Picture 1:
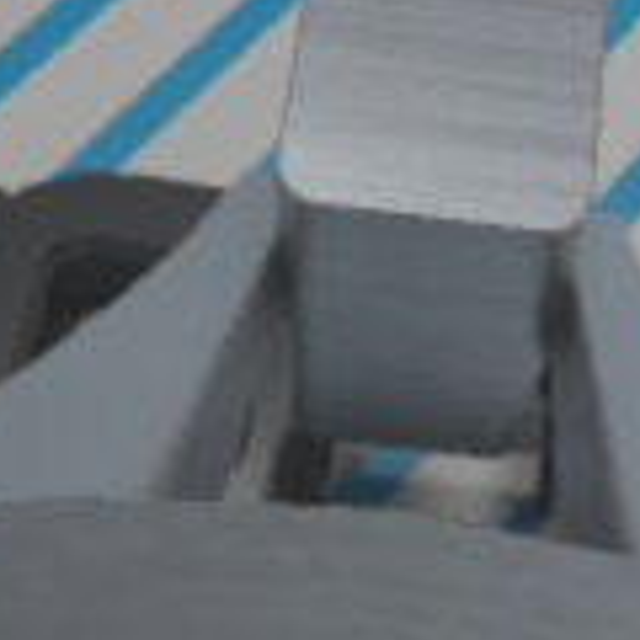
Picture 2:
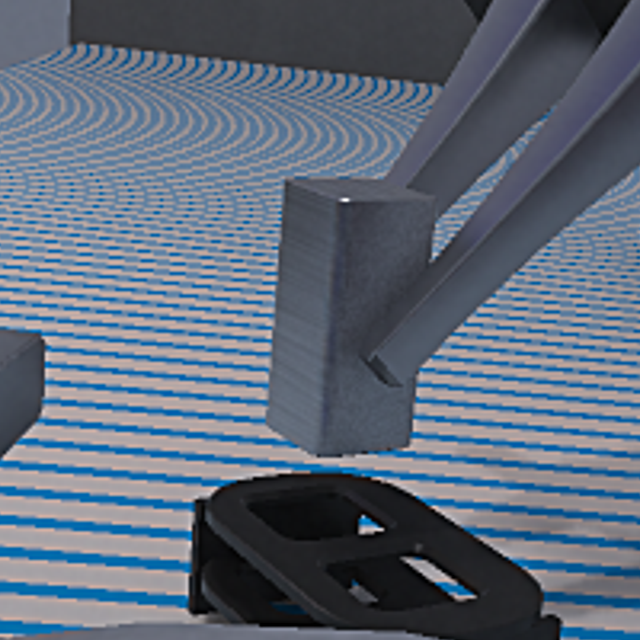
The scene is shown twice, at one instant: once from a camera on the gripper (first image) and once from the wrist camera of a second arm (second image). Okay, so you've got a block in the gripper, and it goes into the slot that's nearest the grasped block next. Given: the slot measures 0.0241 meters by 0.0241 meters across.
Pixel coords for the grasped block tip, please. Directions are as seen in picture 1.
[414, 339]
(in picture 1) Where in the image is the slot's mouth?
[445, 406]
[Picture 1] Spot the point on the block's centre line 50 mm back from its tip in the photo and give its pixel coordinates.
[447, 82]
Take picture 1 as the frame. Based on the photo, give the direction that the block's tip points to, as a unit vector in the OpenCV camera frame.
[-0.08, 0.42, 0.90]
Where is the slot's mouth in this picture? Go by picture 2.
[317, 511]
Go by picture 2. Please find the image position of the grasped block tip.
[337, 435]
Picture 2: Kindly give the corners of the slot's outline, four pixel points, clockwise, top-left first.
[239, 497], [339, 485], [396, 525], [293, 540]
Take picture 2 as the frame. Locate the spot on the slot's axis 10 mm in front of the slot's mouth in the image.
[321, 466]
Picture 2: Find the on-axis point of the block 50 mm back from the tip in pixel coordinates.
[360, 190]
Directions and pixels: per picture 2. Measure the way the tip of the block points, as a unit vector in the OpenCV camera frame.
[-0.12, 0.94, 0.32]
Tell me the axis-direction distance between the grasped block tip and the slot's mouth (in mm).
18.4 mm
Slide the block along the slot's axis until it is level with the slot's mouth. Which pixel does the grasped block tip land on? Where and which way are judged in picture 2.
[329, 518]
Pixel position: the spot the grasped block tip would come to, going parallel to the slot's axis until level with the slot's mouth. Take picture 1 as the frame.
[406, 405]
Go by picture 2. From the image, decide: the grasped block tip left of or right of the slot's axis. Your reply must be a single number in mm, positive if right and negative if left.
2.6
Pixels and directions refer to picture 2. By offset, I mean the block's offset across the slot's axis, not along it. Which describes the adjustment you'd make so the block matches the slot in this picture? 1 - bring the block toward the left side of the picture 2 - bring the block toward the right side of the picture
1
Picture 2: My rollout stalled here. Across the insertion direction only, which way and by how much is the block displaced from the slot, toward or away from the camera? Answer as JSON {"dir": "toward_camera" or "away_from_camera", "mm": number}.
{"dir": "toward_camera", "mm": 3.3}
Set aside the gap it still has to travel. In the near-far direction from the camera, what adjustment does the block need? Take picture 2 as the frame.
Move it farther from the camera.
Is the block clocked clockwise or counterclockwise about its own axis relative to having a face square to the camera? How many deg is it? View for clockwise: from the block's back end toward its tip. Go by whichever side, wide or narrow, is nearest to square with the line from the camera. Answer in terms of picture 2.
Counterclockwise, 34°
